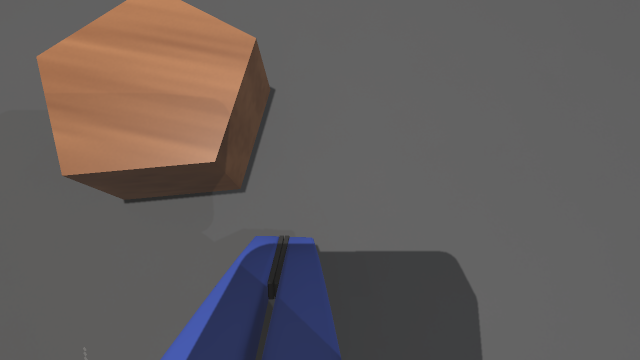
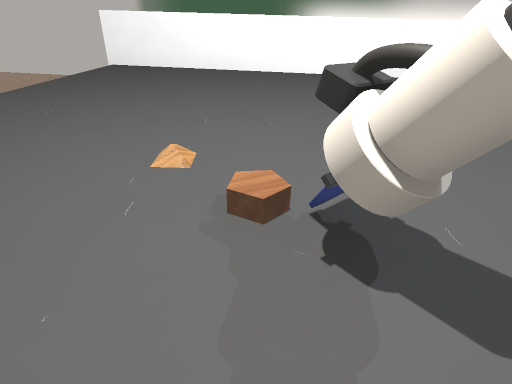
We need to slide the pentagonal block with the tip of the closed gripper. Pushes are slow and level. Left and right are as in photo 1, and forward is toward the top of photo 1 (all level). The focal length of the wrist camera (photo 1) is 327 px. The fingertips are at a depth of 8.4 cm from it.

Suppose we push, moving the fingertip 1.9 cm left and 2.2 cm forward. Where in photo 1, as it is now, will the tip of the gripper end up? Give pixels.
(216, 161)

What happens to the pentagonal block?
It slides along with almost no turn.

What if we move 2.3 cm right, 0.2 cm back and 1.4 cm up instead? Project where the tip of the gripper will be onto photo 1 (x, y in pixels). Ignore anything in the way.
(382, 244)

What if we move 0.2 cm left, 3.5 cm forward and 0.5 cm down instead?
(282, 125)

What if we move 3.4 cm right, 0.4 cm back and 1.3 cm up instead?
(432, 255)

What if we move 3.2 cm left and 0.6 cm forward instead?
(162, 221)
